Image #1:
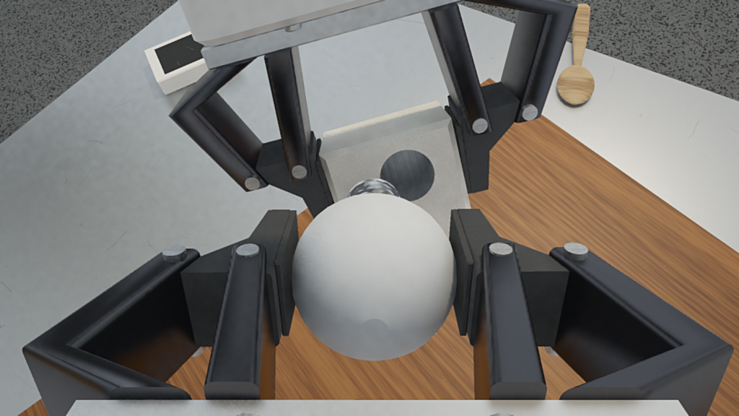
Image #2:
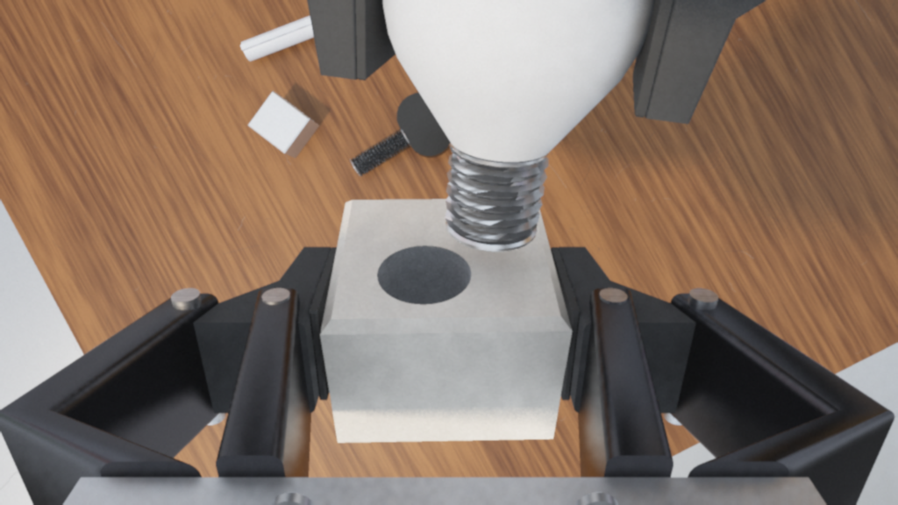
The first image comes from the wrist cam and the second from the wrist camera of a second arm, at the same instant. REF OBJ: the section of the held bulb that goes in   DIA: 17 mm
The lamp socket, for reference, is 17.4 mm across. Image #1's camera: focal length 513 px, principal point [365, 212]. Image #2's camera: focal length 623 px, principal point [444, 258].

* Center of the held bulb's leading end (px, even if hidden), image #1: [373, 201]
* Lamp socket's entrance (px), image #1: [407, 176]
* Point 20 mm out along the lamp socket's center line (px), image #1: [414, 199]
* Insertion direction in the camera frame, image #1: [-0.02, -0.38, 0.92]
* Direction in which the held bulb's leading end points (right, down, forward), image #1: [0.01, -0.46, 0.89]
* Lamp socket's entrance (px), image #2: [424, 273]
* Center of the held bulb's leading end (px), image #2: [490, 229]
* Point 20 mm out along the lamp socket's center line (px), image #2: [422, 178]
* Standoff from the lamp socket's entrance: 8 mm
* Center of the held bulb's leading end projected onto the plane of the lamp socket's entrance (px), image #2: [488, 265]
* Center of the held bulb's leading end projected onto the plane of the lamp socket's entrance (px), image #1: [372, 192]
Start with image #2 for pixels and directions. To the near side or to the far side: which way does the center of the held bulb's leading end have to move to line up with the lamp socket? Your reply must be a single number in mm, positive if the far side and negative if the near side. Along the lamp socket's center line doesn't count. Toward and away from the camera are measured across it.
-3
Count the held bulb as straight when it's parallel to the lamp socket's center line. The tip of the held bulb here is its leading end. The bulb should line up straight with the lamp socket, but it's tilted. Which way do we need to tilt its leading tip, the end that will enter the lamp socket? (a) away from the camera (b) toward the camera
a
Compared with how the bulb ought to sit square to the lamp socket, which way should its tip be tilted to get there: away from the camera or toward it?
Away from the camera
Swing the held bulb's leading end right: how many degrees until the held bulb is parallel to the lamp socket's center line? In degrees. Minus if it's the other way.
3
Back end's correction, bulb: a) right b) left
b
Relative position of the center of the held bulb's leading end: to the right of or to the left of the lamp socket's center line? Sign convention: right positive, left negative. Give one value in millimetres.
12
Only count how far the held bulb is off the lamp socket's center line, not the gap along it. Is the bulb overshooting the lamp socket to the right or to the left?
right
